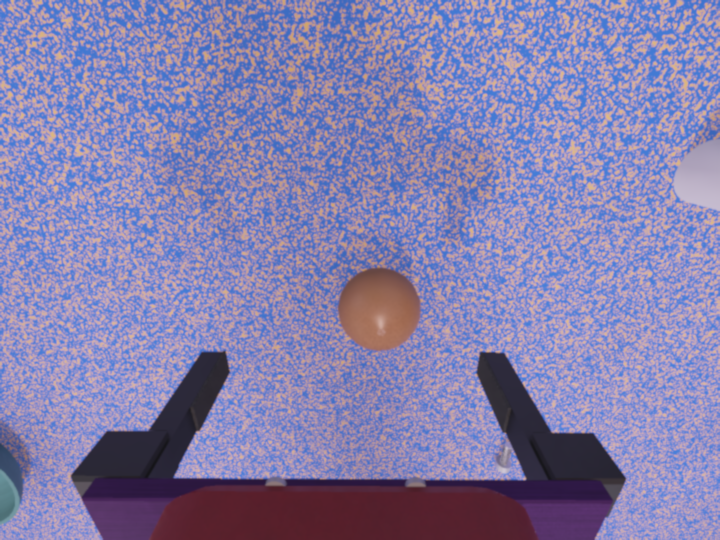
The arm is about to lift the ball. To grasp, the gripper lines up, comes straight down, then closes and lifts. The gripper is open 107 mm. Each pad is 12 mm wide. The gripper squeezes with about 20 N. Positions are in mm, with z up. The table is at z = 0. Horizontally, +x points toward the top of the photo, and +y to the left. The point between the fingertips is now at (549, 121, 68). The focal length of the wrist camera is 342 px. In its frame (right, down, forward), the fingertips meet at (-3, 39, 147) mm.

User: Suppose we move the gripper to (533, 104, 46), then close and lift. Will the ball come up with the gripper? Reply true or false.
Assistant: false
